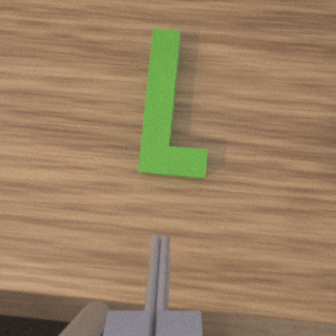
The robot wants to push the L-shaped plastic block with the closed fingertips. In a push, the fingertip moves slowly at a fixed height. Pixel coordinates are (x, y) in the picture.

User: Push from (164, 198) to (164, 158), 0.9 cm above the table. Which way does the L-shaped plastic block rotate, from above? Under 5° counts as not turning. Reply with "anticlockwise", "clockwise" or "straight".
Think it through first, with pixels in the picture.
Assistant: In the picture, it goes mostly up.
The center of mass is at (165, 115).
The push's line passes through the center of mass.
Pushing up, through the center of mass, slides it with almost no turn.
Answer: straight
